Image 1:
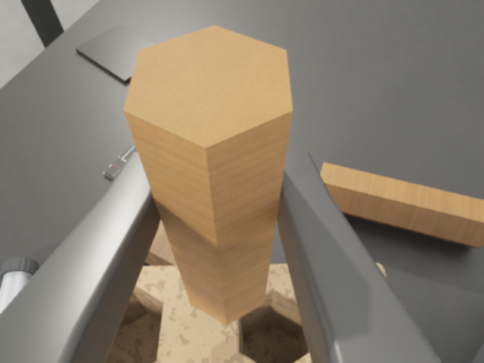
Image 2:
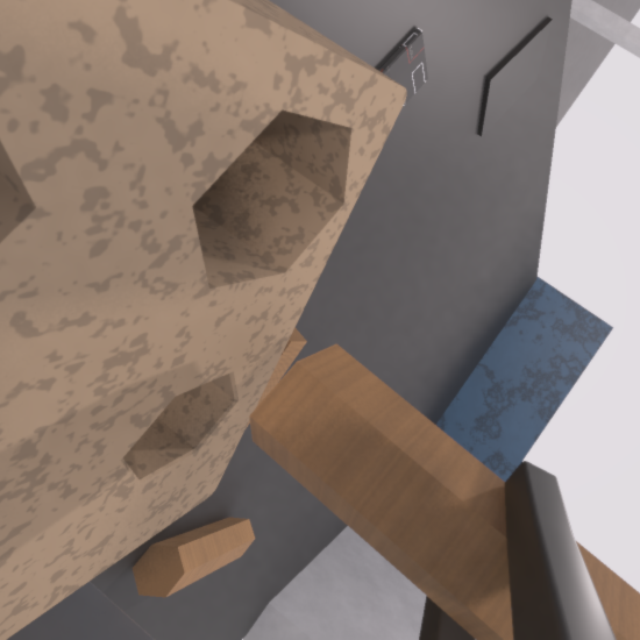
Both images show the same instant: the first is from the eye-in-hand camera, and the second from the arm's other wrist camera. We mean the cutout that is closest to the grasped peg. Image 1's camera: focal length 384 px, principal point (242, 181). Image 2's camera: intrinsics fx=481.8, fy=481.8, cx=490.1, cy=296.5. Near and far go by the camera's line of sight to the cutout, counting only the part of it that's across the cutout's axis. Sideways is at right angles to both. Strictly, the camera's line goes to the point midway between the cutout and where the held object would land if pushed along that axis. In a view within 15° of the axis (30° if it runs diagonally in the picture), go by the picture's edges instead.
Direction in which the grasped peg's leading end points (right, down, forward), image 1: [0.00, 0.58, 0.82]
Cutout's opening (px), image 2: (187, 426)
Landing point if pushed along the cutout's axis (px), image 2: (251, 356)
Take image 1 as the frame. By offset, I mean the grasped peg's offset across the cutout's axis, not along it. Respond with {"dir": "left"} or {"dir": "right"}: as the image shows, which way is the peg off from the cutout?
{"dir": "left"}
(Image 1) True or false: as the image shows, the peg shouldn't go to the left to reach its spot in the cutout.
True
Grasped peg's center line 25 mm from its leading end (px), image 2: (367, 452)
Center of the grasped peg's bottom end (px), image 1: (227, 282)
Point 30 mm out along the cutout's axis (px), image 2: (278, 500)
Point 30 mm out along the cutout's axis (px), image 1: (276, 303)
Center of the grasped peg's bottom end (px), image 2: (295, 391)
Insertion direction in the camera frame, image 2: [-0.82, -0.56, 0.13]
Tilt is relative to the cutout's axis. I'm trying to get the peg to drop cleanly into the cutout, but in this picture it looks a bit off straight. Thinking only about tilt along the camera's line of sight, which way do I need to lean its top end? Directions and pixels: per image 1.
Away from the camera
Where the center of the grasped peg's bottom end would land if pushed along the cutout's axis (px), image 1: (230, 297)
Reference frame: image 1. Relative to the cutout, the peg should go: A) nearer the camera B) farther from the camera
A
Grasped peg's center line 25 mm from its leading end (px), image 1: (225, 255)
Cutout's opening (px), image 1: (274, 329)
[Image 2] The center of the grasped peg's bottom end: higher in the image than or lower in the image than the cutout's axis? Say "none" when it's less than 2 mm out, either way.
Higher
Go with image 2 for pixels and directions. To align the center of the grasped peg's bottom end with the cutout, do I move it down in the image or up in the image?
Down
